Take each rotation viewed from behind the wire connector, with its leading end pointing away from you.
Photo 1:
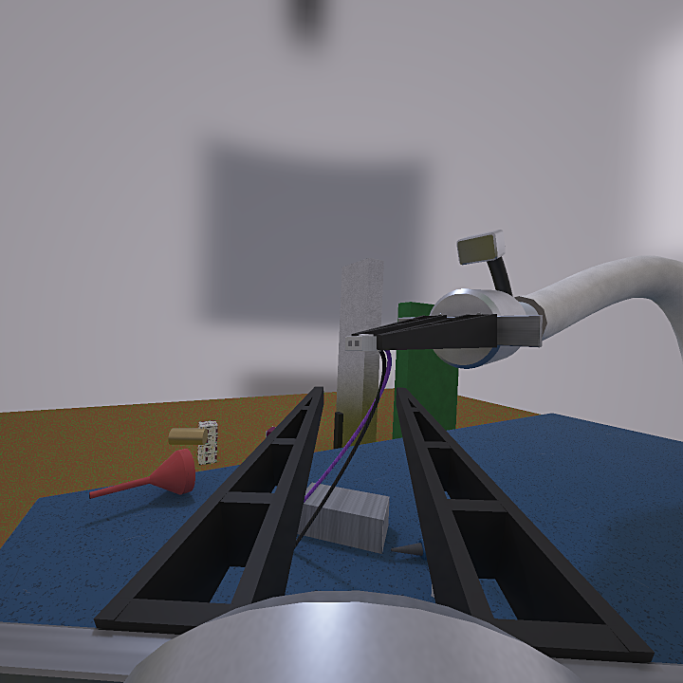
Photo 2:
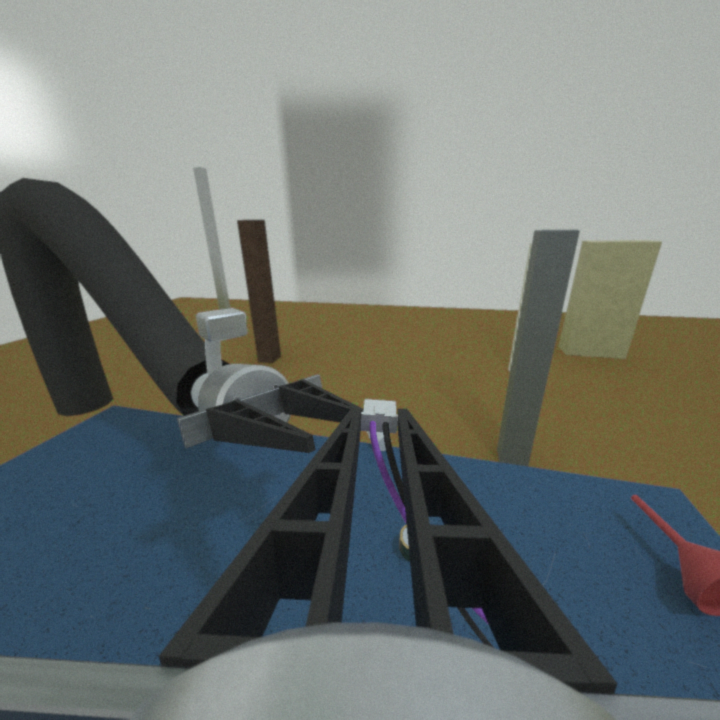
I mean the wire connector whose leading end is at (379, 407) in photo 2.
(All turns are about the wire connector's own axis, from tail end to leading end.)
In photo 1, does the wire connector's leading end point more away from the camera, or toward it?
Toward
